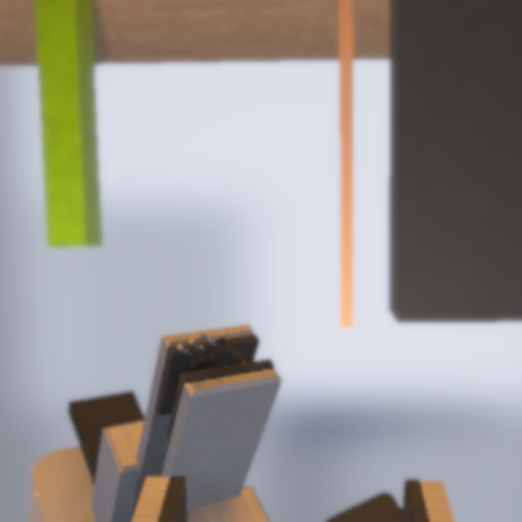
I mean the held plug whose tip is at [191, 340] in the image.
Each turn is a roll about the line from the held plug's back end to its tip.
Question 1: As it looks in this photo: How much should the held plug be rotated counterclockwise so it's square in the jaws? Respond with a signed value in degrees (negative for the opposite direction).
12
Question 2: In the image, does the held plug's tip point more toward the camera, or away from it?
toward
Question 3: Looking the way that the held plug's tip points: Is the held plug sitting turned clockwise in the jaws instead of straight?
no
